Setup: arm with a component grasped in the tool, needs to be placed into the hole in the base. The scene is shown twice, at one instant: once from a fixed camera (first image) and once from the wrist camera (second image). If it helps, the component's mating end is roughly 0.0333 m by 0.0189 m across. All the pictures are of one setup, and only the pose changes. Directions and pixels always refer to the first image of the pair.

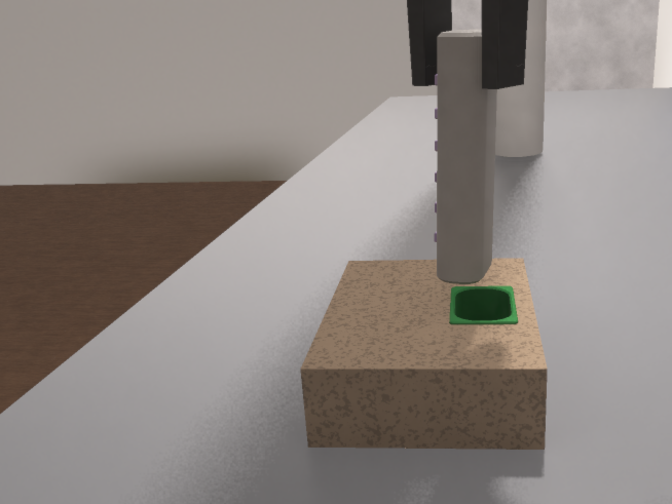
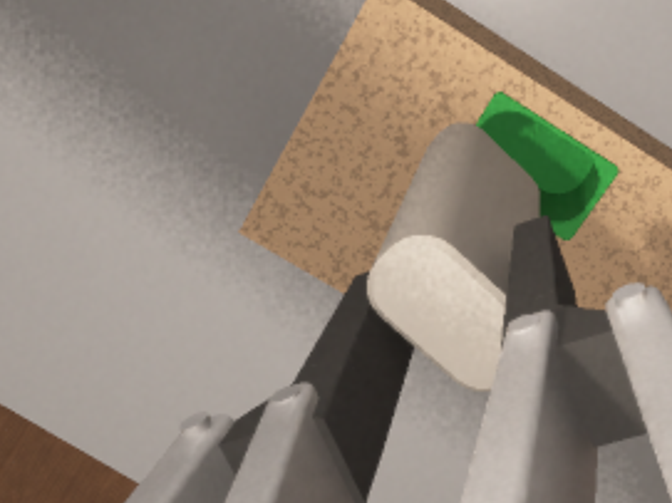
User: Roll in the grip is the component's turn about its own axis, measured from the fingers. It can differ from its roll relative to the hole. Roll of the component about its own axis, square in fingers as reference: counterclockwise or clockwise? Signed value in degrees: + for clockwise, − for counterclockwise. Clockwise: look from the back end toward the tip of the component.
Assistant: -26

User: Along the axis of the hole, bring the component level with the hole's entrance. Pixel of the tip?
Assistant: (465, 293)

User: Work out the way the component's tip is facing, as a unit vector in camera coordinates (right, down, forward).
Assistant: [0.02, 0.93, 0.37]

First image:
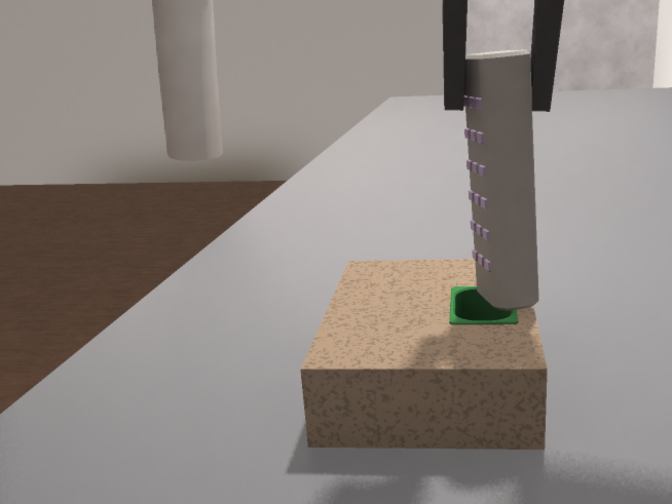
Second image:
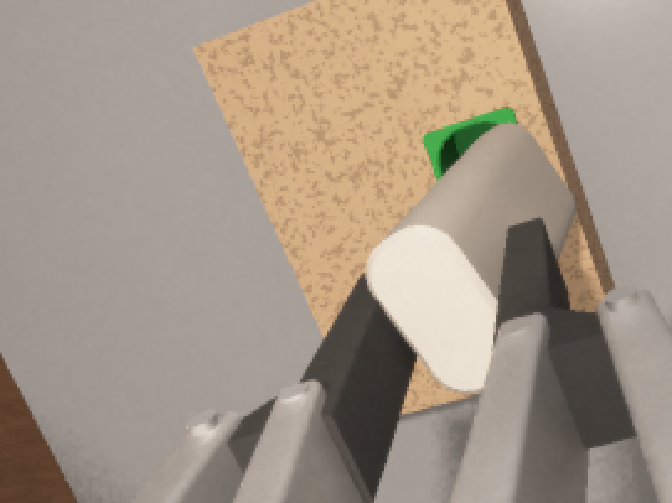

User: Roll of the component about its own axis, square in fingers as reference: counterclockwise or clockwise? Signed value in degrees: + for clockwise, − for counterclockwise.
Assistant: -16

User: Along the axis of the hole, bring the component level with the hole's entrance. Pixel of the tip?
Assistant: (507, 302)

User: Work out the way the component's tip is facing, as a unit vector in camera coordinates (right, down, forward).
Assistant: [0.10, 0.94, 0.32]

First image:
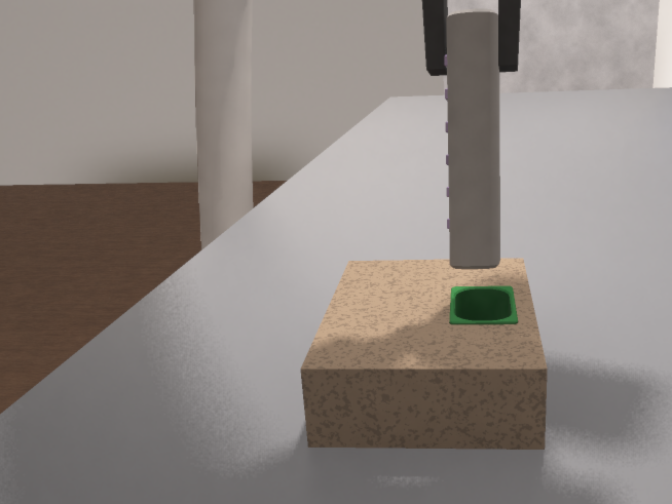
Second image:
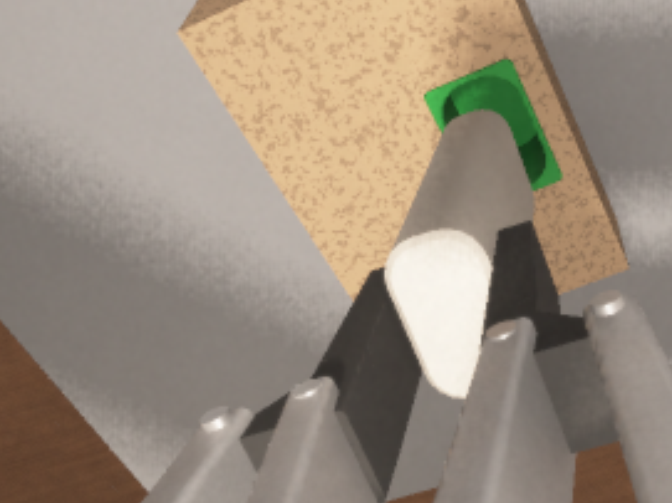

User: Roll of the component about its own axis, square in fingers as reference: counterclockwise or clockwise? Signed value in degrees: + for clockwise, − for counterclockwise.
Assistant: 0

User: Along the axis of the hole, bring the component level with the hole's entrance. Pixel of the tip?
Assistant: (475, 303)

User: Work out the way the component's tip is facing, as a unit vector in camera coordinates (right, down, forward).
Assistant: [0.03, 0.99, 0.15]
